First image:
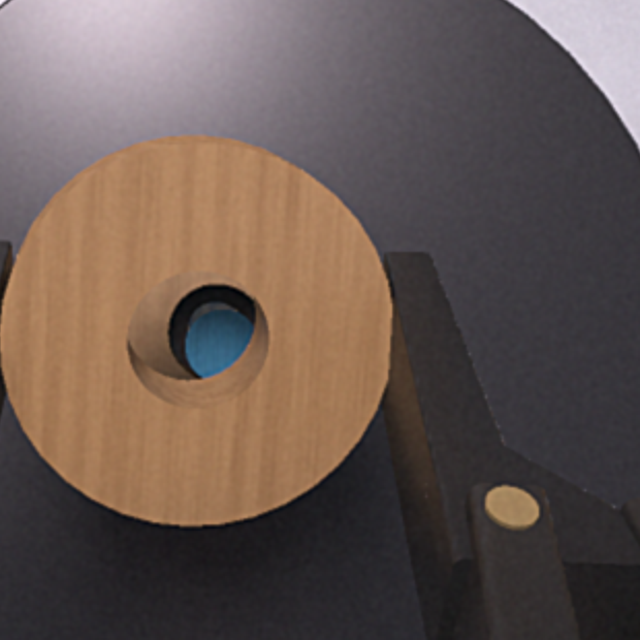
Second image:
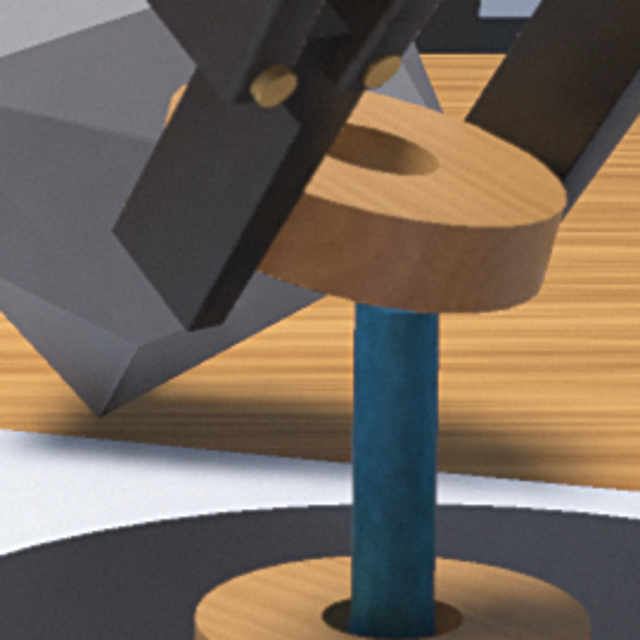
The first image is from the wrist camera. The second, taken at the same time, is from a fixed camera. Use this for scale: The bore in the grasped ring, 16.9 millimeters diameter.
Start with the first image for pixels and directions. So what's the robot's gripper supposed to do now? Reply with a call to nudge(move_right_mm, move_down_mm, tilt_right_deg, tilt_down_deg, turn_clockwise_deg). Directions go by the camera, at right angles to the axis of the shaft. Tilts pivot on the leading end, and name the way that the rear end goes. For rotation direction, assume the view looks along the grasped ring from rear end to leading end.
nudge(4.3, 4.2, -5, -13, 0)
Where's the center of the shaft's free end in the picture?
[222, 346]
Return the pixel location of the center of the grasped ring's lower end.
[190, 317]
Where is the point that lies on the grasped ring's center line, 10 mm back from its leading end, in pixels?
[197, 339]
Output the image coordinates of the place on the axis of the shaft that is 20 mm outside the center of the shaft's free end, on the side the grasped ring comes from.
[226, 356]
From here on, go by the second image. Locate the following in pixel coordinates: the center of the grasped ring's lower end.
[346, 233]
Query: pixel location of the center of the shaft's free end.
[397, 302]
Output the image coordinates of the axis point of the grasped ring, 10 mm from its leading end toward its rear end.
[367, 153]
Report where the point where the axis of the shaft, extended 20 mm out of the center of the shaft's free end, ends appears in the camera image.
[399, 133]
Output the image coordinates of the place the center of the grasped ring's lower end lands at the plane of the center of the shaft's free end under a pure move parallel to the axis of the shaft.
[345, 302]
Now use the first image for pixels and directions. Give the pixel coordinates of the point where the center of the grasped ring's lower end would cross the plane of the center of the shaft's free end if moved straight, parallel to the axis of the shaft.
[190, 315]
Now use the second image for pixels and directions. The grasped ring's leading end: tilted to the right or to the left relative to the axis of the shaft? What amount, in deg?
Left, 13°
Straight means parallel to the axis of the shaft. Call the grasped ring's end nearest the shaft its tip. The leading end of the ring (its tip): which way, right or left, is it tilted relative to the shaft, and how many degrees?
Left, 13°
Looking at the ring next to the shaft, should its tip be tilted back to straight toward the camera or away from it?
Its tip should be tilted back toward the camera.
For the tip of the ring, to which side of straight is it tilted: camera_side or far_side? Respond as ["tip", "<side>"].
["tip", "far_side"]
